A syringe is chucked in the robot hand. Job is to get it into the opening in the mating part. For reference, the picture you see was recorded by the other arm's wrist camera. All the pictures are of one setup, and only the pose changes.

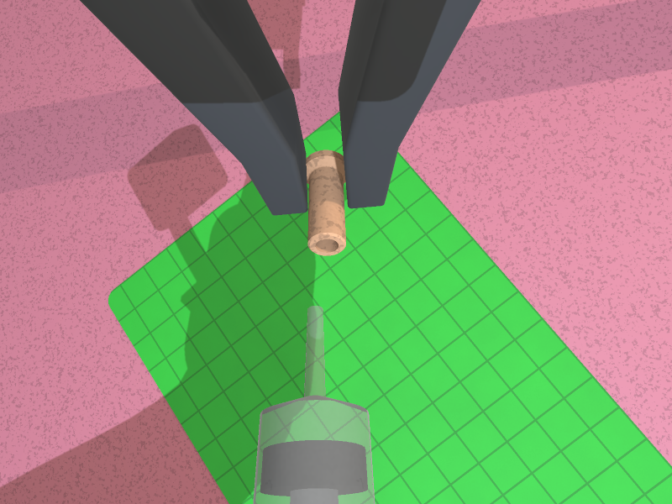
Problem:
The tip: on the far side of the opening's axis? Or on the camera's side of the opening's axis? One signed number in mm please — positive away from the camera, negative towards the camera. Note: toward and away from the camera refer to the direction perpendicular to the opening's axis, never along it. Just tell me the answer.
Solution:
8.4
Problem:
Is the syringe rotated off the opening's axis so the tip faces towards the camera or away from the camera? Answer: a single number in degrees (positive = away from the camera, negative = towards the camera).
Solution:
0
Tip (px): [315, 309]
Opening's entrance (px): [327, 245]

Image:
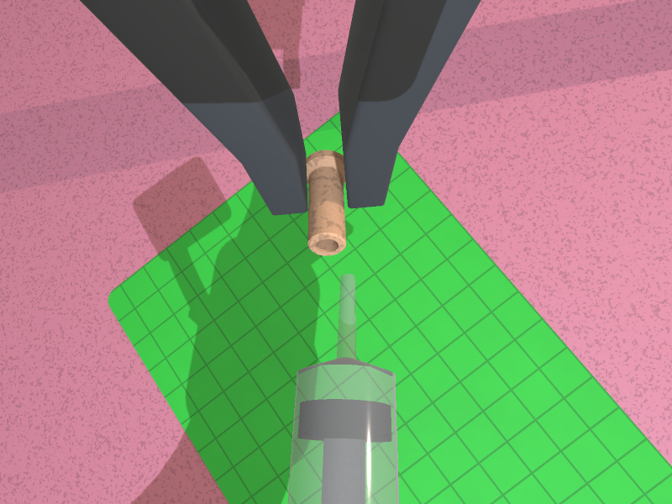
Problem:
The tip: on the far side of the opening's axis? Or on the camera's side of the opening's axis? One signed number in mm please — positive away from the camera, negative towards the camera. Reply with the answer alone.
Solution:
9.2
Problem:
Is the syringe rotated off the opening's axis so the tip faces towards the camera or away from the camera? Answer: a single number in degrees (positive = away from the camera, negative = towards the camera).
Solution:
-8
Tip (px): [347, 276]
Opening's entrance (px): [327, 245]

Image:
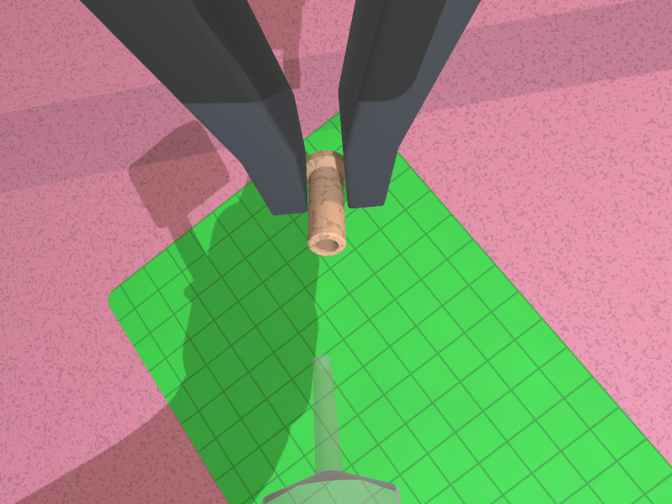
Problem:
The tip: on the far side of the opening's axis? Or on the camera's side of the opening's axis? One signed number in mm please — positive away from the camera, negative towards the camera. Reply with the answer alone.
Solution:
1.2
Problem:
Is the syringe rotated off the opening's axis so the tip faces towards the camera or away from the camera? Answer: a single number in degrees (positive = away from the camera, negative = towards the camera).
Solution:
6
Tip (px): [321, 359]
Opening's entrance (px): [327, 245]

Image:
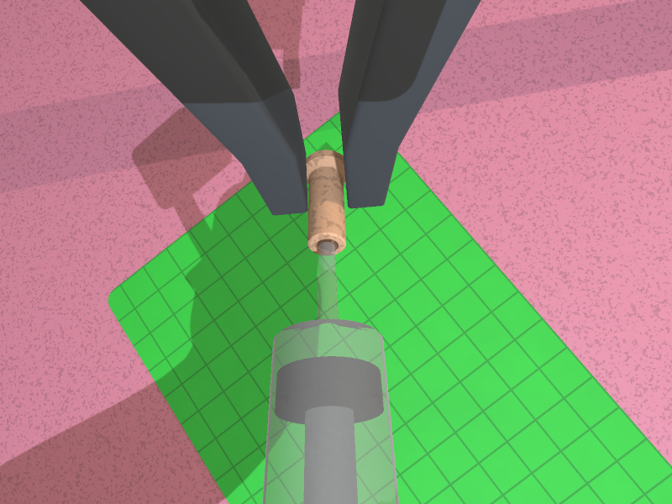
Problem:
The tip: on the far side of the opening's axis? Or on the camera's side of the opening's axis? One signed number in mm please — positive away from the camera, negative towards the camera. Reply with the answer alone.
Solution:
0.0
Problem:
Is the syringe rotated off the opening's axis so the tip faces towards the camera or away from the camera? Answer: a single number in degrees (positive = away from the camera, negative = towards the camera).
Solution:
0
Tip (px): [326, 246]
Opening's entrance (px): [327, 245]

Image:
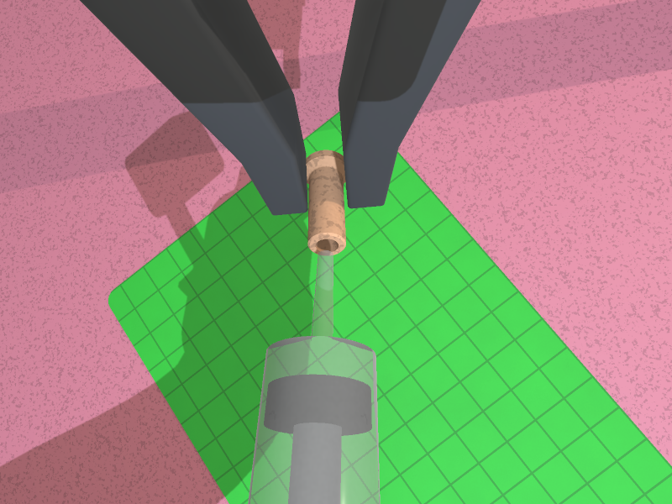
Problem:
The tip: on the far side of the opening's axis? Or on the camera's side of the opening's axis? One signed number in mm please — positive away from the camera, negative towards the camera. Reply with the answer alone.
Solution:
0.2
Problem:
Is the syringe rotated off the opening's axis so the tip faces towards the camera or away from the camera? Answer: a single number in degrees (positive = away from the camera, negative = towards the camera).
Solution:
-3
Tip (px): [325, 254]
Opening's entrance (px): [327, 245]
